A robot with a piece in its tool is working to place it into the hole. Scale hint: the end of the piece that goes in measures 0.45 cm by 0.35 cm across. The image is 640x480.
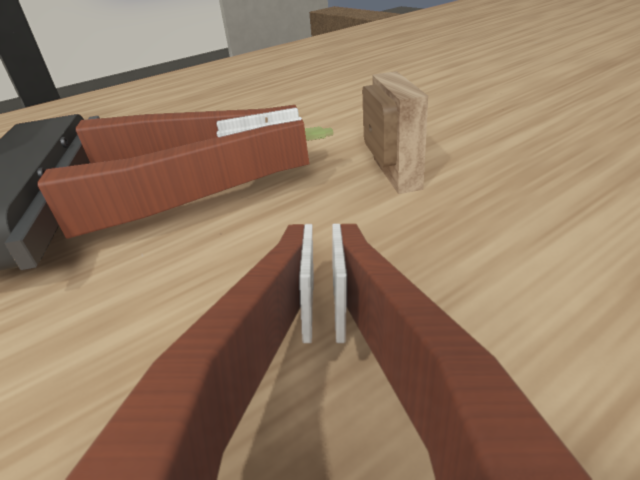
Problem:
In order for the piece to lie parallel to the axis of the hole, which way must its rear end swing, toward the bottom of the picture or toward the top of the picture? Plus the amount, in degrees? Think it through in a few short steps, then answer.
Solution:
Tip at (332, 131)
10 mm back along its center line: (312, 133)
If it were straight, that would be at (312, 134)
The difference has a component of 0.6 px toward the top of the picture
At about 2.09 px/mm, that's 0.6 / 2.09 = 0.3 mm
Its rear end leans asin(0.3 / 10) = 2° that way, so its tip points toward the bottom of the picture
Final answer: down, 2°
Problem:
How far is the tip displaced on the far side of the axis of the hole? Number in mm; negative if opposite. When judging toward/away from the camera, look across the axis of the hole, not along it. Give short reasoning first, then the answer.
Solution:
Tip at (332, 131), hole at (370, 128)
Gap along the axis ≈ 18.6 mm
Pushed straight in, it lands at (368, 125)
Its miss has a component of 1.7 px to the far side
Scale that way ≈ 0.51 px/mm
Offset = 1.7 / 0.51 = 3.3 mm
Final answer: 3.3
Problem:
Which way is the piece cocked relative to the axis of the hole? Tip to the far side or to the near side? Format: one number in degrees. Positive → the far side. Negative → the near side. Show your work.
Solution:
If it were straight, the piece would be seen about 80° from end-on
It's seen about 73° from end-on
Its rear end leans 80 - 73 = 7° to the near side, so its tip points to the far side
Final answer: 7
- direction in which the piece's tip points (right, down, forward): [0.96, -0.18, 0.23]
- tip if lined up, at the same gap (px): (333, 134)
